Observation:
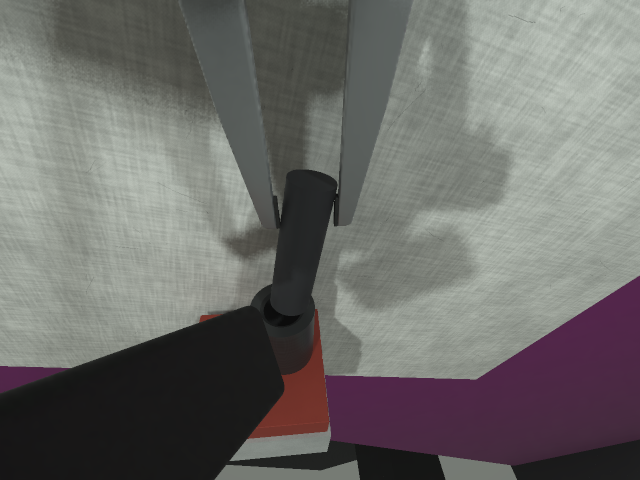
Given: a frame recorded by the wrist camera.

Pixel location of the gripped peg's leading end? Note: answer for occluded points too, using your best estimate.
(289, 300)

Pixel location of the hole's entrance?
(282, 307)

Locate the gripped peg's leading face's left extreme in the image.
(270, 300)

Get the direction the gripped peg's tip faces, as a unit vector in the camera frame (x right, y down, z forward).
[-0.18, 0.81, 0.56]

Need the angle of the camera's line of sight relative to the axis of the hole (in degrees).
34 deg

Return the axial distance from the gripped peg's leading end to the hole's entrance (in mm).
9.0 mm

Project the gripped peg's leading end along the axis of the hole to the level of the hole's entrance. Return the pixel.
(290, 309)

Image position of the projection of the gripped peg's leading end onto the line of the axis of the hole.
(281, 298)

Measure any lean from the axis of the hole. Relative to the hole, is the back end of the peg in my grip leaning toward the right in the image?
Yes

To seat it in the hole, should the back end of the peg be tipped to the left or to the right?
left

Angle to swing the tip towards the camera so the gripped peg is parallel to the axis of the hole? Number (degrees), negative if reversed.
-8

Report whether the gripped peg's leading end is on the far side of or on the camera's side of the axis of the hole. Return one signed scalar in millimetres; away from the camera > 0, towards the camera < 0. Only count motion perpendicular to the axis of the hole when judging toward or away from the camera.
-1.9

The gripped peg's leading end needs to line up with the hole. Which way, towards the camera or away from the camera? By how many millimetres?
Away, 1.9 mm

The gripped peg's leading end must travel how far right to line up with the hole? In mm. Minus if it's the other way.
-4.5

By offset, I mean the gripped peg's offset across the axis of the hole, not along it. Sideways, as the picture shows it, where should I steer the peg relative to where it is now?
Further left

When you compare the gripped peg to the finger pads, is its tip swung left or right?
Left
